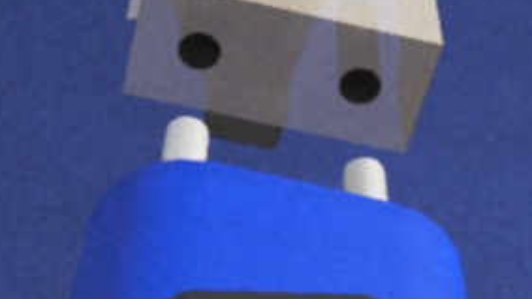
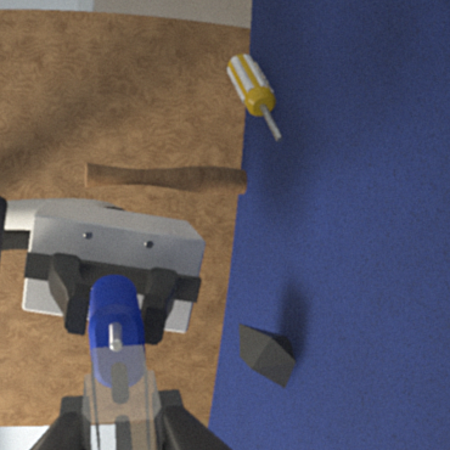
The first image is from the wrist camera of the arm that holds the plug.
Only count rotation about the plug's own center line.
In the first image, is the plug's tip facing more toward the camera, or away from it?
away
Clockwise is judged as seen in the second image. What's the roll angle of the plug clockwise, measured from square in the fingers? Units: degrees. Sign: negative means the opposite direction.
-14
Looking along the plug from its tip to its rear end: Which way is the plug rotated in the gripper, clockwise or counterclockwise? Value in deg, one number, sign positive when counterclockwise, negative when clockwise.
+14
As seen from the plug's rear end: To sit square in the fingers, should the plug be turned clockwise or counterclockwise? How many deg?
counterclockwise, 14°
